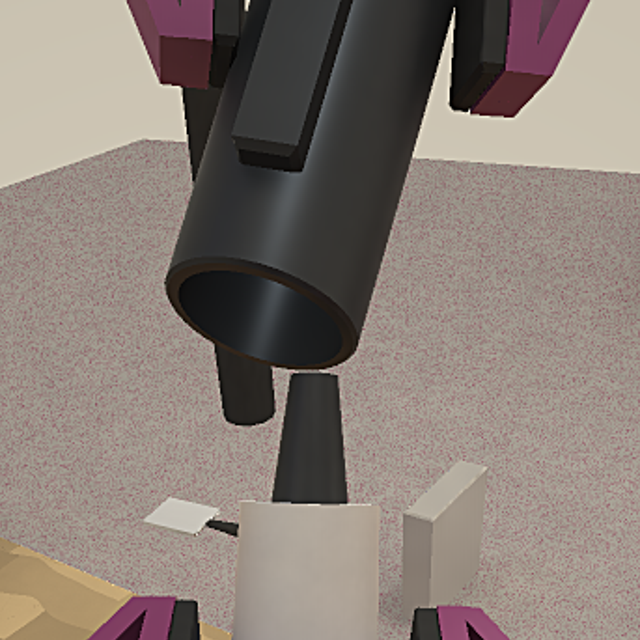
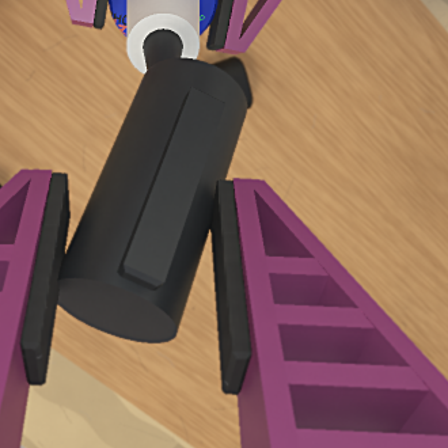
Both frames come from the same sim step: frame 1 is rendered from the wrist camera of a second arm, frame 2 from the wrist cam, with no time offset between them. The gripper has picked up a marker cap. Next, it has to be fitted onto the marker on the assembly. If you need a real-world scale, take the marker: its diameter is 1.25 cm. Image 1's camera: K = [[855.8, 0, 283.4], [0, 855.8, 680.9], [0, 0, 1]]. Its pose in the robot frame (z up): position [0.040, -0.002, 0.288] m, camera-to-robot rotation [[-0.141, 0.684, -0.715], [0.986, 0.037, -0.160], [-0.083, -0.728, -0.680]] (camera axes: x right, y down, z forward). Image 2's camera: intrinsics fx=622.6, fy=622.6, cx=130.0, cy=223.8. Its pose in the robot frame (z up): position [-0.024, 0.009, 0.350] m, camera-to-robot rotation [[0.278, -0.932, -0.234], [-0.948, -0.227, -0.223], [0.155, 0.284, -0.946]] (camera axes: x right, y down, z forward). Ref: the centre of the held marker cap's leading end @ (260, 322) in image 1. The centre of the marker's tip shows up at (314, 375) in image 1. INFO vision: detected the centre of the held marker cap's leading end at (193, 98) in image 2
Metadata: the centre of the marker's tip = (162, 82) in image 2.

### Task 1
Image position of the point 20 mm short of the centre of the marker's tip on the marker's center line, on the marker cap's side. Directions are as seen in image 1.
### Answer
(324, 87)
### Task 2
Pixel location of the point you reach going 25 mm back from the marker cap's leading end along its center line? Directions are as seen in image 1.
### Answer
(348, 23)
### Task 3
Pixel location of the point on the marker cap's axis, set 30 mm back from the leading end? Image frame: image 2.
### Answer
(123, 284)
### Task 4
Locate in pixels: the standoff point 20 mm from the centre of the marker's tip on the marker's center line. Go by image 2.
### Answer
(162, 175)
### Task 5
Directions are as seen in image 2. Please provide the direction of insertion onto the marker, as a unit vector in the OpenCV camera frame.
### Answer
[0.04, -0.72, 0.69]
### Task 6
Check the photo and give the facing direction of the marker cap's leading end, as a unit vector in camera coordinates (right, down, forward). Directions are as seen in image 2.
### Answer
[0.32, -0.82, 0.48]
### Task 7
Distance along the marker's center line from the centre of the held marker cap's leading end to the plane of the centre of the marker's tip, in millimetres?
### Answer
3.7 mm
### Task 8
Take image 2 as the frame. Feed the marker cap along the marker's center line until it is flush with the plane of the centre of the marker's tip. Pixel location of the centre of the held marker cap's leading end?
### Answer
(192, 83)
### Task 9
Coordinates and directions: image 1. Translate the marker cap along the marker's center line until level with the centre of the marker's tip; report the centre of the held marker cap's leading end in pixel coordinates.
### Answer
(259, 372)
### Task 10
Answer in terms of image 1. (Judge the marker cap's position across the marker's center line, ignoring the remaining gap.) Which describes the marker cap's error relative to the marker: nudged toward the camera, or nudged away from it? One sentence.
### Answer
It's nudged toward the camera.
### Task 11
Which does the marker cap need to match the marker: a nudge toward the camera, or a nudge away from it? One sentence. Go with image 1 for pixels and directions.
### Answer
It needs a nudge away from the camera.
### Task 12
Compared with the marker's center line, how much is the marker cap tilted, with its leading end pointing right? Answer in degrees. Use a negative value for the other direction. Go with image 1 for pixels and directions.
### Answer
-14
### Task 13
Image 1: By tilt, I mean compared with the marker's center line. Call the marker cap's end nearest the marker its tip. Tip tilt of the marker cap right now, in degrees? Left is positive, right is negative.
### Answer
+14°
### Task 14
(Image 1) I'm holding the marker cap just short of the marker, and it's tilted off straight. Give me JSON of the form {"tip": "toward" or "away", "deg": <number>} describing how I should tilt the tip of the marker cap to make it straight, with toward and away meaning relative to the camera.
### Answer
{"tip": "away", "deg": 16}
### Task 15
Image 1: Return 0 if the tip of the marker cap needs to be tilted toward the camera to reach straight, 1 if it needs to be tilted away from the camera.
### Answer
1
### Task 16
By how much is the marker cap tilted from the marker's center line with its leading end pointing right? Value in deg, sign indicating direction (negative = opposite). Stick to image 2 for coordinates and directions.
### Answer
18
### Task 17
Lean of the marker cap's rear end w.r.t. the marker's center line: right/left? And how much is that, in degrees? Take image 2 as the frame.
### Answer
left, 18 degrees
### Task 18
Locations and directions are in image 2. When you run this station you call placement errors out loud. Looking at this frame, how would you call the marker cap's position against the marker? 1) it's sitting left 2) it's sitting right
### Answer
2
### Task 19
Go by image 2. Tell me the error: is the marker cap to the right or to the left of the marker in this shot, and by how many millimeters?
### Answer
To the right, 4.3 millimeters
